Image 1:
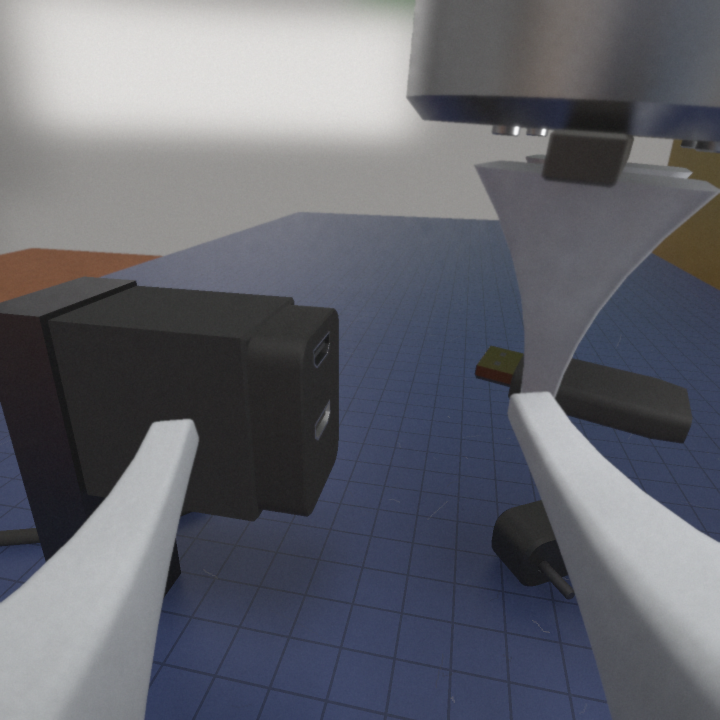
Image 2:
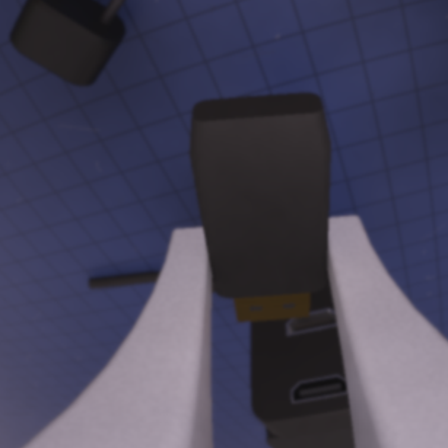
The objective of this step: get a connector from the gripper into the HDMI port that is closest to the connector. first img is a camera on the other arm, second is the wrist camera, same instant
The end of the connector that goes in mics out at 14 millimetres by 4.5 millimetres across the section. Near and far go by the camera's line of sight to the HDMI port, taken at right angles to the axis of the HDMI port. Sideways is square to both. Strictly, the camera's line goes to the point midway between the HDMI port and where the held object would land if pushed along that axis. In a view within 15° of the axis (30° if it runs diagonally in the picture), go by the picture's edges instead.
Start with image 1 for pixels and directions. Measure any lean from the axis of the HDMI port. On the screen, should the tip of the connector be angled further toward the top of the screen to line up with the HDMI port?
No

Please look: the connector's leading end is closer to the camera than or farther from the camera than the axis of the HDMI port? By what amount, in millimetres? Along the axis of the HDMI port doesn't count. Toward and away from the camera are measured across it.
closer, 1 mm

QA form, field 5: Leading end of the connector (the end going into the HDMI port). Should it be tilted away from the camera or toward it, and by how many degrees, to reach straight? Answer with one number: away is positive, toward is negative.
-12°

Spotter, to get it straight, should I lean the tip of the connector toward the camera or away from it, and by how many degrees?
Toward the camera, 12°
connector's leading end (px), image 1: (481, 362)
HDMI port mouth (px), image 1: (322, 350)
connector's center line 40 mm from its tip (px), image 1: (657, 408)
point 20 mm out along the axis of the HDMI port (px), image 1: (395, 357)
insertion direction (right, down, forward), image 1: [-0.98, -0.09, 0.18]
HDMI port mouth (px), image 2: (319, 388)
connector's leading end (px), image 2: (272, 311)
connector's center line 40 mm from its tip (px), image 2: (259, 137)
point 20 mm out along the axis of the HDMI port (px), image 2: (300, 356)
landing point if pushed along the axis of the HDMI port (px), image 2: (320, 391)
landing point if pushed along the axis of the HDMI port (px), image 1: (321, 347)
